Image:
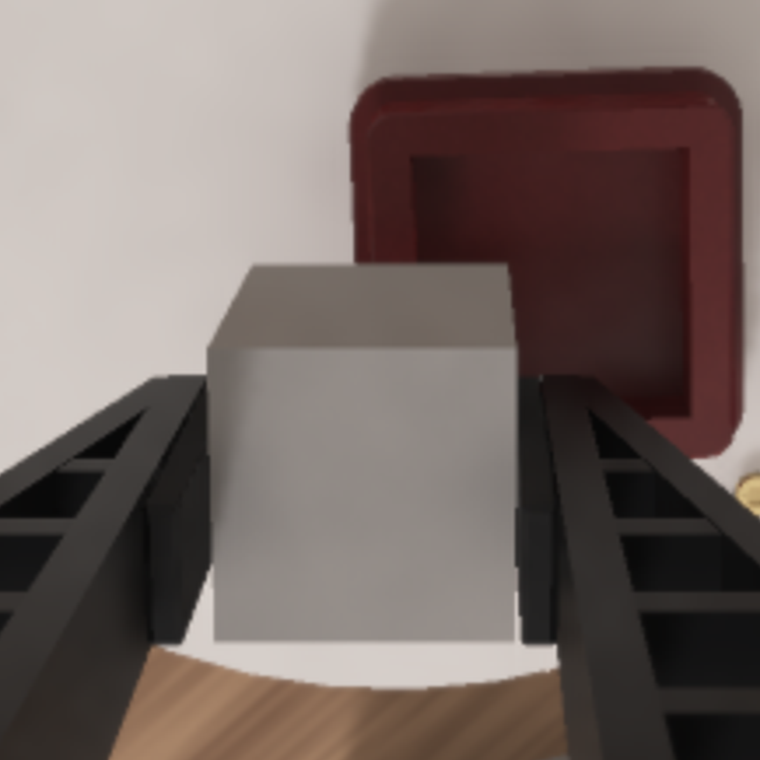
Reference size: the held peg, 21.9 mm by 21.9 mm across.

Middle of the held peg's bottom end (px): (380,388)
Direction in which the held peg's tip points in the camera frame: [0.00, -0.22, 0.98]
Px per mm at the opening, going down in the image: 10.8
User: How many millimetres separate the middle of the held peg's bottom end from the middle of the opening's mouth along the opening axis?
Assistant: Hard to tell from nearly end-on: about 6 to 27 mm. A look from the side would settle it.
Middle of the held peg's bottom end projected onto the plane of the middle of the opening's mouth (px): (385,362)
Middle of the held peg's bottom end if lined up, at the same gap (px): (557,311)
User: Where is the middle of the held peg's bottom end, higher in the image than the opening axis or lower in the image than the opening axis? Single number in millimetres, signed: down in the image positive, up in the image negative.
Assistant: 6.9
